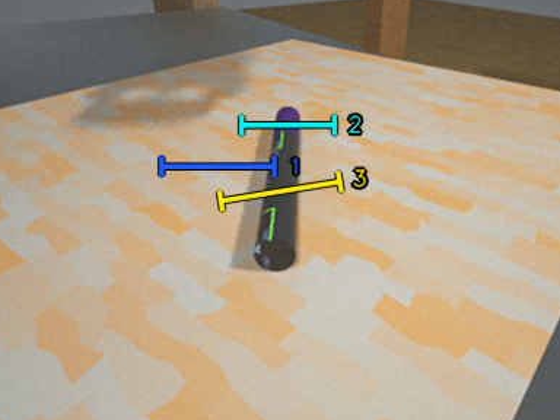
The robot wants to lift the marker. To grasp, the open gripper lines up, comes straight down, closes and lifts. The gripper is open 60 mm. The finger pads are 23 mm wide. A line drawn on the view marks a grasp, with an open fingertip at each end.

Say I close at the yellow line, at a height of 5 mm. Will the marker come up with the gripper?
Yes.
